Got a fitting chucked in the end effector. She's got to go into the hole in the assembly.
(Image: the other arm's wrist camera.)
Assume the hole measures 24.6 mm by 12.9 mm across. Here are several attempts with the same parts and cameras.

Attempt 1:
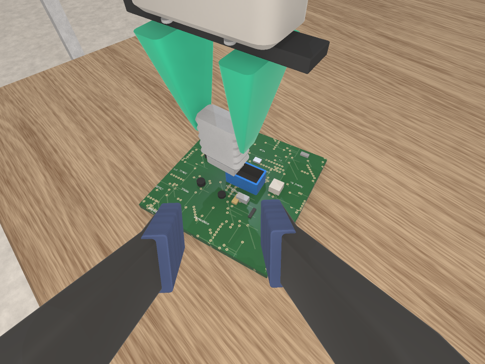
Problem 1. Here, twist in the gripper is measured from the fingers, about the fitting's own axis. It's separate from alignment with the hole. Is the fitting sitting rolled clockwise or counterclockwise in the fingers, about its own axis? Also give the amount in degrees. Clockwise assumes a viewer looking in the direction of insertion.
0°

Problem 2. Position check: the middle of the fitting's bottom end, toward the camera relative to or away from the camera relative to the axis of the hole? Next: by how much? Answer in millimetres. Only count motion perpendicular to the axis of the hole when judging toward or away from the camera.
2 mm toward

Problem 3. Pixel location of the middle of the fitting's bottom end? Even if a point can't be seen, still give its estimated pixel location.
(225, 164)

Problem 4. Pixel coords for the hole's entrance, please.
(245, 170)

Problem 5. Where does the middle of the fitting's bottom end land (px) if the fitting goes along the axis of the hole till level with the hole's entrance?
(226, 173)

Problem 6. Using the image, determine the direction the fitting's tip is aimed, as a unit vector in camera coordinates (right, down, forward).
[0.01, 0.60, 0.80]

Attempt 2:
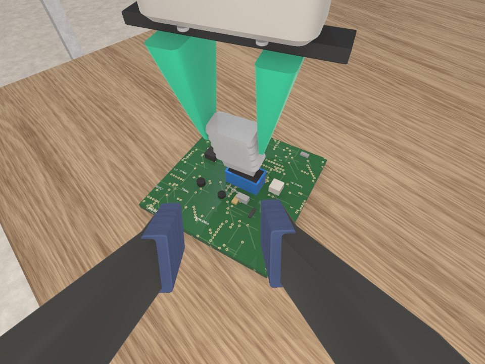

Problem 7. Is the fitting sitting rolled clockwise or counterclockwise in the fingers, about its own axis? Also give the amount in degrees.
7° clockwise

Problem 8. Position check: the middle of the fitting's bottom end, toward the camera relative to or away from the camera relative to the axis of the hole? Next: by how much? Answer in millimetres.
4 mm toward

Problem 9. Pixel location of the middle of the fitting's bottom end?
(242, 164)

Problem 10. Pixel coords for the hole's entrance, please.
(245, 170)

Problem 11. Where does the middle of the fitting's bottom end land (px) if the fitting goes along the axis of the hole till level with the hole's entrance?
(242, 174)

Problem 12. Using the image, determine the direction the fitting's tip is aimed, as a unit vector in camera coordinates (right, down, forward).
[0.15, 0.48, 0.87]

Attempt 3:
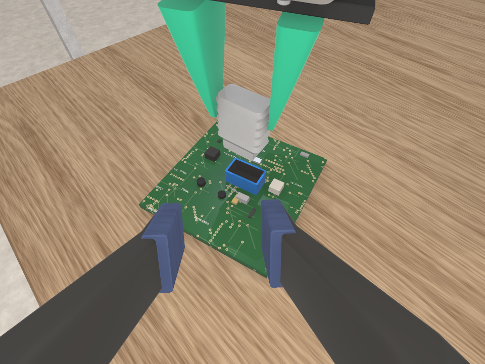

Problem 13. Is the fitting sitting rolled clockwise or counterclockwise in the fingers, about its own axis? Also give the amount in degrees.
16° clockwise

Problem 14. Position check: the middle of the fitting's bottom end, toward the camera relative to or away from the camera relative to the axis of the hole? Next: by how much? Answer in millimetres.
1 mm away

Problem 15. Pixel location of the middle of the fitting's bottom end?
(242, 149)

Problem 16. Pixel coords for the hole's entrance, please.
(245, 170)

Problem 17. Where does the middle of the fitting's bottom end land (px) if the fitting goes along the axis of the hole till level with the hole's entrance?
(242, 169)

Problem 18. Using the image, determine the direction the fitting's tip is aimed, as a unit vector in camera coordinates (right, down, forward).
[-0.02, 0.60, 0.80]

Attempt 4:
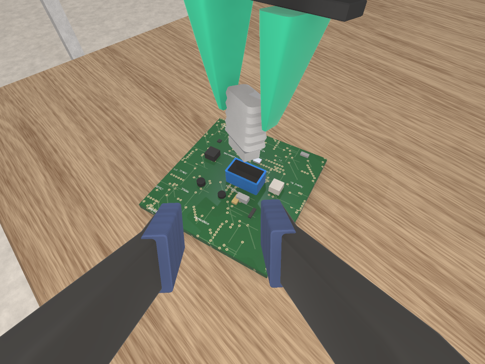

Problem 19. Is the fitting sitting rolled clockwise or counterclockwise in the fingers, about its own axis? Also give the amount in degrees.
20° clockwise

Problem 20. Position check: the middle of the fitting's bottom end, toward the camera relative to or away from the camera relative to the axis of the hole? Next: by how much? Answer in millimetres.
4 mm away

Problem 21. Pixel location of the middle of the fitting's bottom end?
(243, 151)

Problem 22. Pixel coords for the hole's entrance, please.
(245, 170)

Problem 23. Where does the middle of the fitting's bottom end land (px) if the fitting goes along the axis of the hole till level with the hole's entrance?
(243, 167)

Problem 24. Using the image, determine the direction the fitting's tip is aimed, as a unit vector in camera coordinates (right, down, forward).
[-0.06, 0.73, 0.68]

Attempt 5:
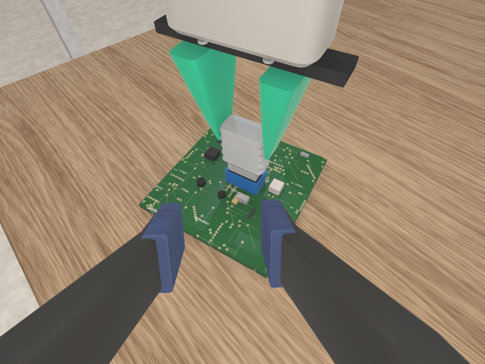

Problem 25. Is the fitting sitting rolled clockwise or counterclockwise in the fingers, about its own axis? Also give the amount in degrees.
0°

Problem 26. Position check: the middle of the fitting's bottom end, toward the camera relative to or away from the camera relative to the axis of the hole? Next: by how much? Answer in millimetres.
0 mm

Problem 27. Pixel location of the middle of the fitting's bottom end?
(245, 170)

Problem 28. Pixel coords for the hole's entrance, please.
(245, 170)

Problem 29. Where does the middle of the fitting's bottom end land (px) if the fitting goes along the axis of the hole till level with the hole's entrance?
(245, 170)

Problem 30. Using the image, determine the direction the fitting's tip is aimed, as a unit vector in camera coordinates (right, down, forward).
[0.01, 0.60, 0.80]

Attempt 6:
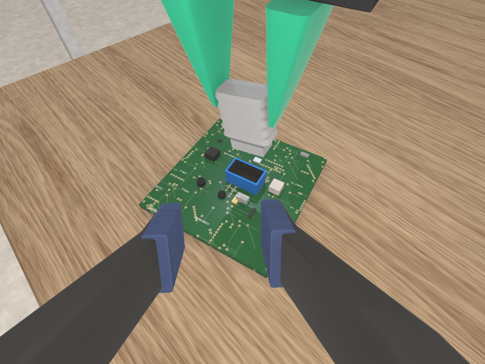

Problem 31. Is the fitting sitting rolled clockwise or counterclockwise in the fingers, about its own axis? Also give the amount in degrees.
0°

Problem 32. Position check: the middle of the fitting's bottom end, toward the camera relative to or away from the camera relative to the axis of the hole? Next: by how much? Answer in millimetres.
4 mm toward

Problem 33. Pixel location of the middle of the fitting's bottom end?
(252, 147)

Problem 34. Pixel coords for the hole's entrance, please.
(245, 170)

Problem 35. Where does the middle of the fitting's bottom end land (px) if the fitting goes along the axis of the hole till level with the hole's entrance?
(251, 175)

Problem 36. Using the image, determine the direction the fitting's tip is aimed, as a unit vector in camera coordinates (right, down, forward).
[0.13, 0.66, 0.74]

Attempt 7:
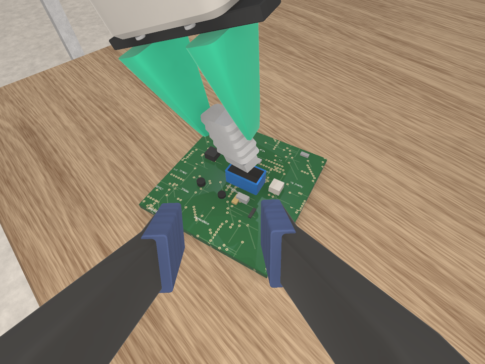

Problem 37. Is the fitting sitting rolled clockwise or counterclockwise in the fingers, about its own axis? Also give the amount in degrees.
18° clockwise

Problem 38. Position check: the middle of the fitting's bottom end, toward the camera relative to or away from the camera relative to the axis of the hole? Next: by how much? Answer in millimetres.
1 mm toward

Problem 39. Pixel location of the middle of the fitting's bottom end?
(242, 162)

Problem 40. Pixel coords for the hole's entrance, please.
(245, 170)

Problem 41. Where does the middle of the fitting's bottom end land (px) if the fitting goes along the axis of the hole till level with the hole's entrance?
(242, 171)

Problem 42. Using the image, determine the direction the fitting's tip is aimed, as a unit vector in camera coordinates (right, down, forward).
[0.33, 0.66, 0.68]

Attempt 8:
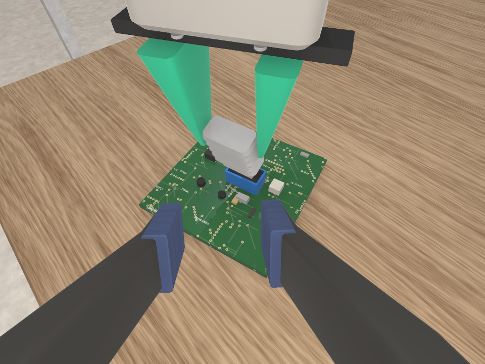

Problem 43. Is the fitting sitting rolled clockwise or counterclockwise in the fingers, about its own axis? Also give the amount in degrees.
15° clockwise

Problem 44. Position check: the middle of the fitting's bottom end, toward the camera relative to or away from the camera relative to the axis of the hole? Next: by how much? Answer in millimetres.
5 mm toward

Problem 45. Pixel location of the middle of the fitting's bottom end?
(242, 165)

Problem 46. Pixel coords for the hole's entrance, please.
(245, 170)

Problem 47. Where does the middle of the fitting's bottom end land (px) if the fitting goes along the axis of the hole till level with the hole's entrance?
(242, 176)

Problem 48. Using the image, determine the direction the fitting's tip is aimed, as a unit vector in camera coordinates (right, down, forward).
[0.18, 0.38, 0.91]
